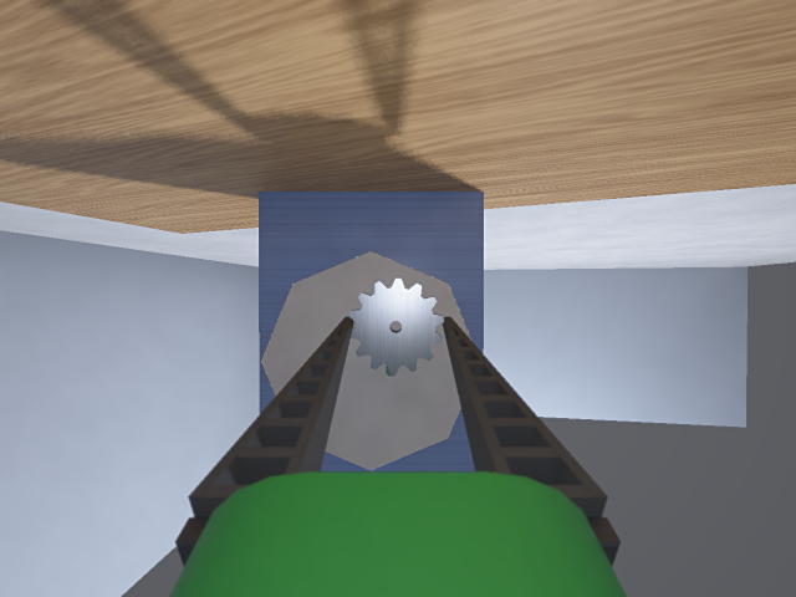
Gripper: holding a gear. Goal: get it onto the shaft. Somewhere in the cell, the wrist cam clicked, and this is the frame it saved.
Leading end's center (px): (396, 324)
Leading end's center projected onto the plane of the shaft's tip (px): (396, 324)

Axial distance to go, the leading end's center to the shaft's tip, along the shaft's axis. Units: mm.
Unclear from nearly end-on: about 0 to 10 mm. A look from the side would help.
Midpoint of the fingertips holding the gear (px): (397, 320)

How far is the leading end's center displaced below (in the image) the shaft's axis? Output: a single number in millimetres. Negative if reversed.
-24.5

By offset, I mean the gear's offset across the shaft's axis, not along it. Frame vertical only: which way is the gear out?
Toward the top

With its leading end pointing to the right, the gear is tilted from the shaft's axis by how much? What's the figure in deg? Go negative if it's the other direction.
1
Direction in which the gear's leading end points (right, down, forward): [0.02, -0.04, 1.00]
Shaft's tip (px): (391, 371)

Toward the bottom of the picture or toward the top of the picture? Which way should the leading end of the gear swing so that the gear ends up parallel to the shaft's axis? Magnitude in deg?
1° down
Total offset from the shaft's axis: 24.6 mm
